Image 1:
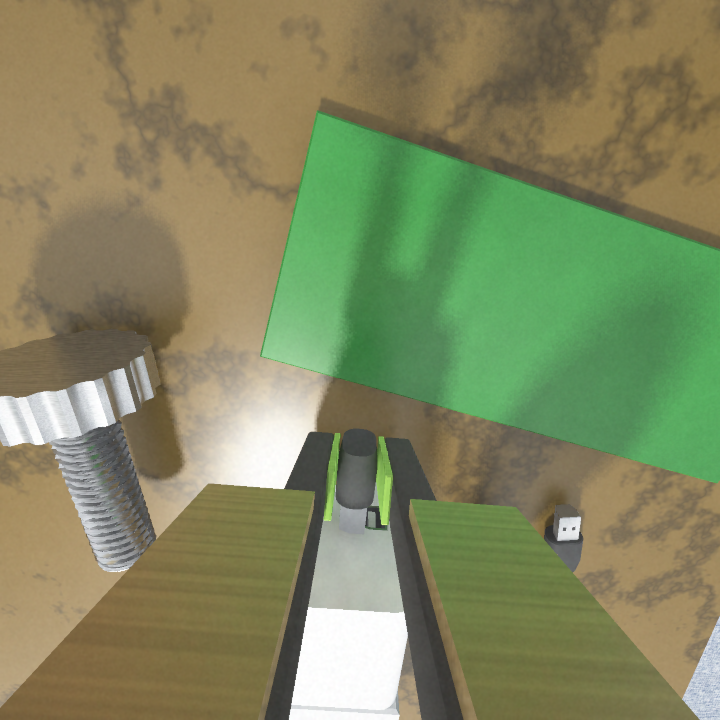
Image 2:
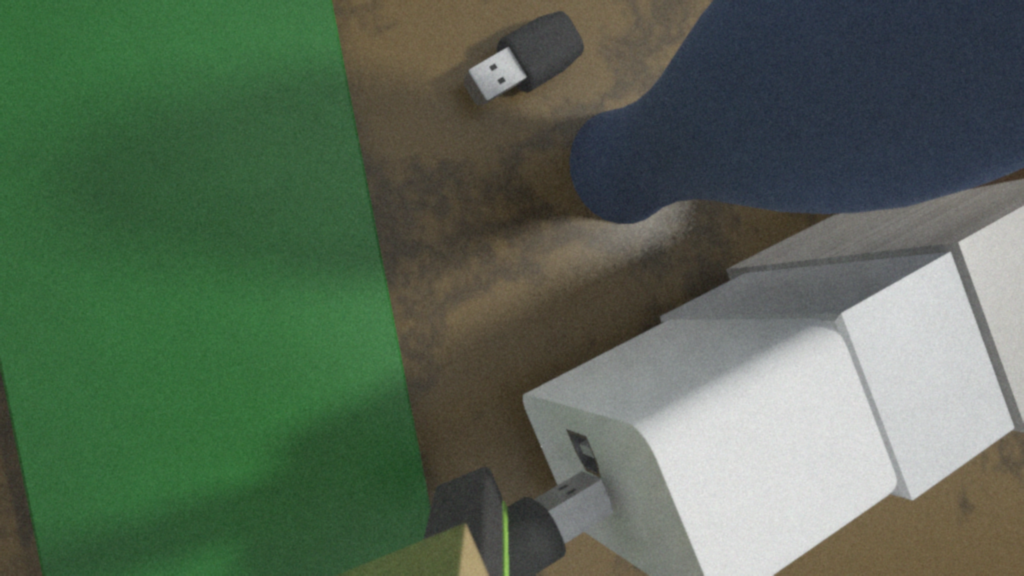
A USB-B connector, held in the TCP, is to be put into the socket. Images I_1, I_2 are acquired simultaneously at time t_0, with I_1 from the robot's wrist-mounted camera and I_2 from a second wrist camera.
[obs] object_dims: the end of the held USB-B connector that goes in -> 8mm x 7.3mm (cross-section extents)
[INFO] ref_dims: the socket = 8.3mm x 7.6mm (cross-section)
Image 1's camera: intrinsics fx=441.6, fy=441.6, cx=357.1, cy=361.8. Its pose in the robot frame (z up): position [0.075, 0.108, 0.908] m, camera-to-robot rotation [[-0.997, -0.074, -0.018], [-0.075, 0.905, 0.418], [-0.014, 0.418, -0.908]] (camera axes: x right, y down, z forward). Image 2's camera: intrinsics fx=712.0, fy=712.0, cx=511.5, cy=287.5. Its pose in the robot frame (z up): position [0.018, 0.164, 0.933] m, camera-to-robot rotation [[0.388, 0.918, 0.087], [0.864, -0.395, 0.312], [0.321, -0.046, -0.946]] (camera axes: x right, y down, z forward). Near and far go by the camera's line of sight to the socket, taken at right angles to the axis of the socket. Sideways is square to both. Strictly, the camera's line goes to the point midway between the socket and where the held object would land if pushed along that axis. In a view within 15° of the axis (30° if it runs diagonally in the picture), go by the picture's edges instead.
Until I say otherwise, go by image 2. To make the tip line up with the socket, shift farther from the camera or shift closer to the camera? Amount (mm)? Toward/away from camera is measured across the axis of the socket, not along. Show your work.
Image 2: tip at [599, 492], socket at [584, 453]
Image 1: tip at [351, 523], socket at [372, 517]
Let g be the gap along the axis, d the offset away from image 2's camera, and s the offset downward in image 2
s ≈ 7.5 mm
In image 2 it looks 1.1 mm out along the axis: 0.95 g + 0.3 d - 0.01 s = 1.1
In image 1 it looks -5.6 mm across the axis (right is positive): -0.46 d - 0.89 s = -5.6
Solving: g = 2.0 mm, d = -2.3 mm
Answer: 2.3 mm farther
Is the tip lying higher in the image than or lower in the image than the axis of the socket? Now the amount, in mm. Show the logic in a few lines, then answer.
Tip at [599, 492], socket at [584, 453]
Gap along the axis ≈ 1.9 mm
Pushed straight in, it lands at [607, 487]
Its miss has a component of 40.7 px down in the image
Scale that way ≈ 5.44 px/mm
Offset = 40.7 / 5.44 = 7.5 mm
Answer: 7.5 mm lower
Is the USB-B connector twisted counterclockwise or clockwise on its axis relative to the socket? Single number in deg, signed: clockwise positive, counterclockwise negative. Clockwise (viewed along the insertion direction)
1
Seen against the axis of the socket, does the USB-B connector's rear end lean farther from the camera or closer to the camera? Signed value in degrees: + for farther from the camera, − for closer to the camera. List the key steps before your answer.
If it were straight, the USB-B connector would be seen about 73° from end-on
It's seen about 71° from end-on
Its rear end leans 73 - 71 = 2° closer to the camera, so its tip points farther from the camera
Answer: -2
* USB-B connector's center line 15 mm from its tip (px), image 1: [355, 483]
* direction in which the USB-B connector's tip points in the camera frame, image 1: [-0.07, 0.89, 0.45]
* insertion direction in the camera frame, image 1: [-0.07, 0.91, 0.42]
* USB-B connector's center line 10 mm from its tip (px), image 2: [555, 518]
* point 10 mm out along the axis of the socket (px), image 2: [540, 478]
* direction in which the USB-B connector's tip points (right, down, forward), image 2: [0.85, -0.39, 0.35]
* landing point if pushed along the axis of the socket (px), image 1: [351, 527]
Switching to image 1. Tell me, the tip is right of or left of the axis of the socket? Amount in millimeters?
5.8 mm left
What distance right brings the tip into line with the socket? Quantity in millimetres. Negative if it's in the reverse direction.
5.8
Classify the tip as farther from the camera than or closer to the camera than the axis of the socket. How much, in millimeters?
5.2 mm closer
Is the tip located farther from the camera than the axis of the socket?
no
